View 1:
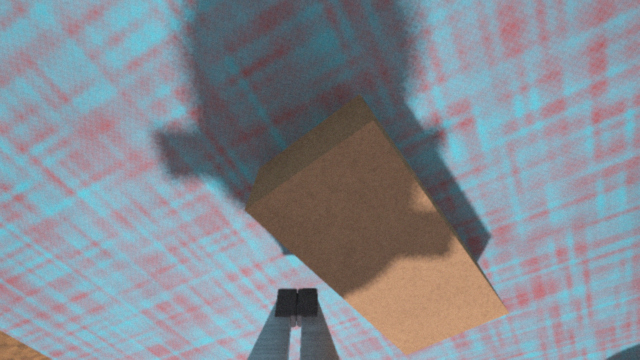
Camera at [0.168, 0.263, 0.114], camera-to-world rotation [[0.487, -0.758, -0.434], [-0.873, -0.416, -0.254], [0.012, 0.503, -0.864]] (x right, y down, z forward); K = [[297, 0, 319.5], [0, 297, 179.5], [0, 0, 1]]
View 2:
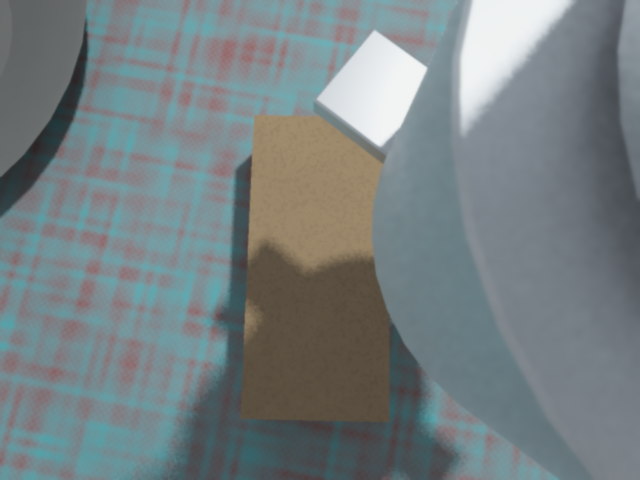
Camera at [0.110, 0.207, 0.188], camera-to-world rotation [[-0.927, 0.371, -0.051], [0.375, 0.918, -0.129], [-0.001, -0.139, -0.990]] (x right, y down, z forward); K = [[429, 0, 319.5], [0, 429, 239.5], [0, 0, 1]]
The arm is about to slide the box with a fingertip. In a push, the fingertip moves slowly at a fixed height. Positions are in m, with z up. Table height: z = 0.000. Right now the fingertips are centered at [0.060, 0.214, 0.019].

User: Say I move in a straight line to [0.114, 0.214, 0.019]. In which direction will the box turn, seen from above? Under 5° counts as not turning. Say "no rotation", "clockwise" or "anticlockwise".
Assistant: clockwise

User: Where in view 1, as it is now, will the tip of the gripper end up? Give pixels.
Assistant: [359, 213]

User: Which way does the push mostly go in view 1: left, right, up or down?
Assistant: up

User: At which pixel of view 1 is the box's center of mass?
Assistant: [385, 241]

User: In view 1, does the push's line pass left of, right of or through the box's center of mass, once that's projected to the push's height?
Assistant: Left of it
